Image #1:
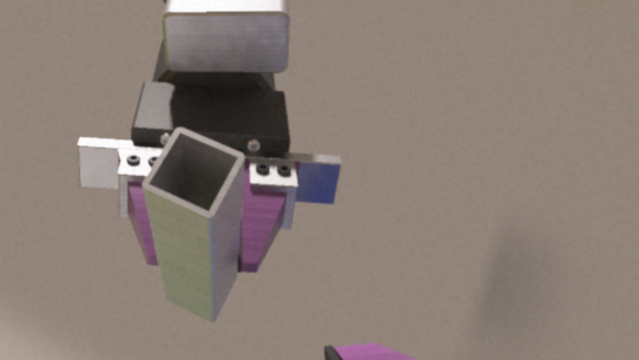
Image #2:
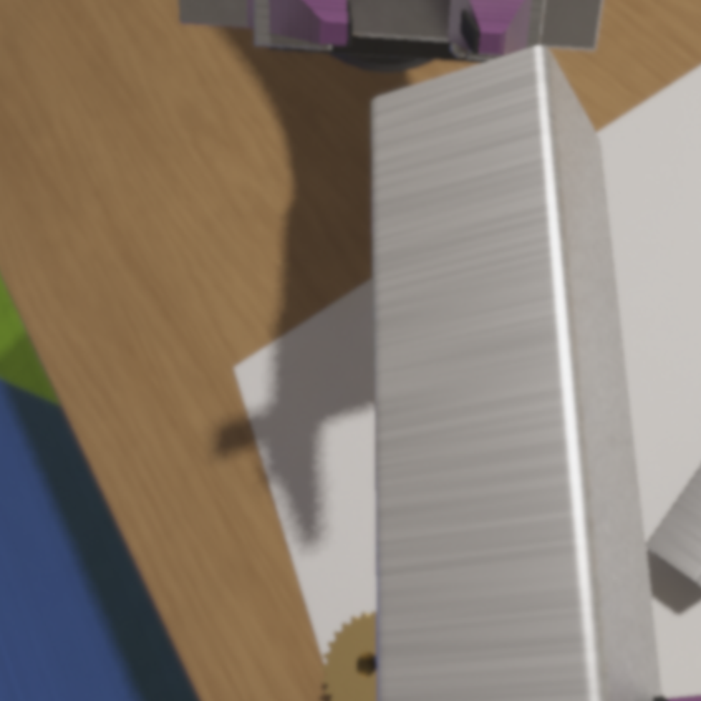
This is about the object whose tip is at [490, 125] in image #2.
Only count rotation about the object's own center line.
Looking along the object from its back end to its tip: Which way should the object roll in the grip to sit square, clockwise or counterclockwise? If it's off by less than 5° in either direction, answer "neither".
Clockwise
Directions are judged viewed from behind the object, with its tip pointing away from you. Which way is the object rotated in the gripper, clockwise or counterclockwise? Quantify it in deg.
Counterclockwise, 23°
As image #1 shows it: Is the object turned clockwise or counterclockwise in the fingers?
Clockwise
